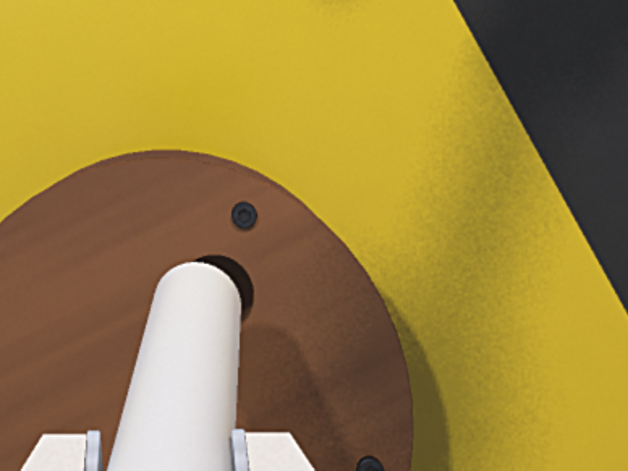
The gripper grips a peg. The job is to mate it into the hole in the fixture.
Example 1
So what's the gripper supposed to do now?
Swing the peg's tail end 4° right and 13° up in the image, pivoting on its tip. Shift the peg 3.5 mm right and 5.1 mm down in the image. Then slide it straight in.
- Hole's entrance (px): x=215, y=294
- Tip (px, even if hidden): x=198, y=299
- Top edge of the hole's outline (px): x=214, y=254
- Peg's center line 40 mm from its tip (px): x=175, y=445
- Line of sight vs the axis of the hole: 13°

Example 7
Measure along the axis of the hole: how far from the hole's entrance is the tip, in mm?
Can't tell exactly from nearly end-on: about 15 to 34 mm. A side view would help.
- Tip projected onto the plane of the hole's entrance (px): x=197, y=268
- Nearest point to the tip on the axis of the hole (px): x=218, y=329
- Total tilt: 14°
